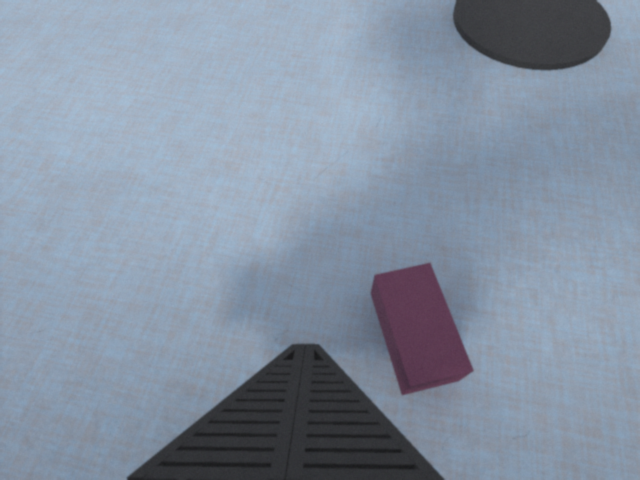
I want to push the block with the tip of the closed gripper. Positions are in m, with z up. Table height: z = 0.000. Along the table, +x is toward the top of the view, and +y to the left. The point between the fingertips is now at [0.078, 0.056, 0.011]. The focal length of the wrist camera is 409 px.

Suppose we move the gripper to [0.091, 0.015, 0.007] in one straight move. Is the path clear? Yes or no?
No
